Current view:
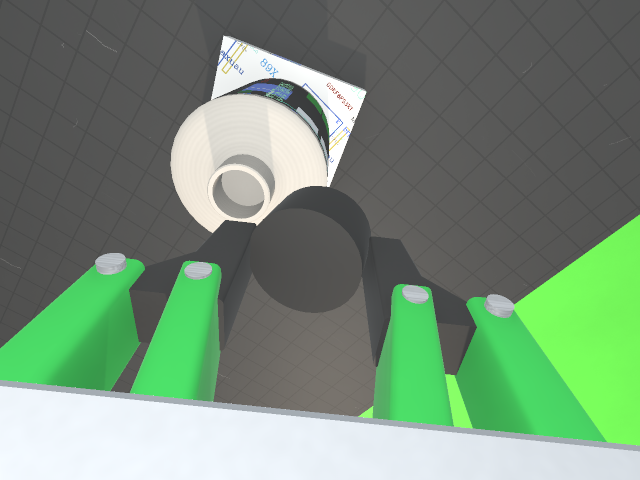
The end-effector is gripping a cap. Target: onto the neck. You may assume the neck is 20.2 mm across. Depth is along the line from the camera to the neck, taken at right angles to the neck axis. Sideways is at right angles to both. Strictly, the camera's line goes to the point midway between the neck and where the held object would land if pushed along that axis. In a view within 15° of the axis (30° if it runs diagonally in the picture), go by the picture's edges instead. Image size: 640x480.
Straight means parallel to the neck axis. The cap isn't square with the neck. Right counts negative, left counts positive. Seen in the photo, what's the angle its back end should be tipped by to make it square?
-13°

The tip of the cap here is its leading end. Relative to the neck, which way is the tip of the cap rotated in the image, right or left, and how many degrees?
Right, 13 degrees

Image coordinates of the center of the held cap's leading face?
(320, 234)

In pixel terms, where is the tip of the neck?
(238, 195)

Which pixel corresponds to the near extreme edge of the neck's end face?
(246, 167)

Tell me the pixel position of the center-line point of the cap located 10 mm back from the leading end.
(310, 251)

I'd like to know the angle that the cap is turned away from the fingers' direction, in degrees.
13°

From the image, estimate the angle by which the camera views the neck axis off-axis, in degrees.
26°

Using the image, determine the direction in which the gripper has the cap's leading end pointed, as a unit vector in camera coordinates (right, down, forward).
[0.25, -0.42, 0.87]

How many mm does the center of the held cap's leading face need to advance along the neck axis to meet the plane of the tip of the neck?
21 mm

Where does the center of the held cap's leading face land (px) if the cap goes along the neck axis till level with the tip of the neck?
(323, 202)

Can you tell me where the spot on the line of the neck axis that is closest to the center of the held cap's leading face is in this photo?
(219, 225)

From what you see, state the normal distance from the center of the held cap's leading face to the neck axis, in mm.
27 mm
